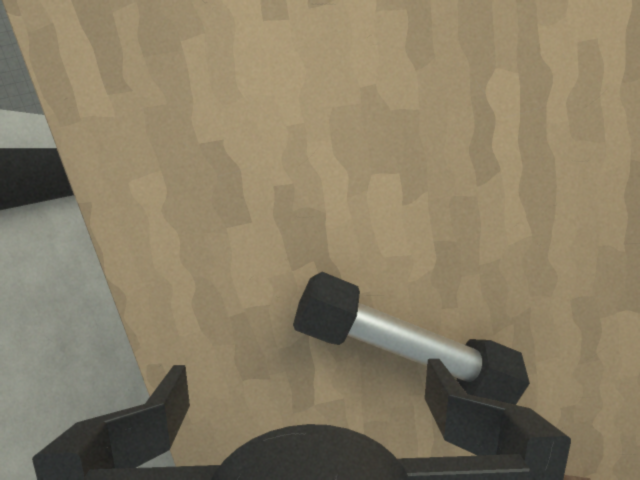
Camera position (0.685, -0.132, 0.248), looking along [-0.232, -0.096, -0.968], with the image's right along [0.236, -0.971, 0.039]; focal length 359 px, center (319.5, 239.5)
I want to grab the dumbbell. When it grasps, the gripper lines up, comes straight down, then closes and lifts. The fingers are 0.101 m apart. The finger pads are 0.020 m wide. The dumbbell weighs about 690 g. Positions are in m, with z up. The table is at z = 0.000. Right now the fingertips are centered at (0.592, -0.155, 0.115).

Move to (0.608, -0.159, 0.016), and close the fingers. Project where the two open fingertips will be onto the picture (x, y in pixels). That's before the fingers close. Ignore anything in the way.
(244, 272) and (391, 269)

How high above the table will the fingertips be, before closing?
0.016 m

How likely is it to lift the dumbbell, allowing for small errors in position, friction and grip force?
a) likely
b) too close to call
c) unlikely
c
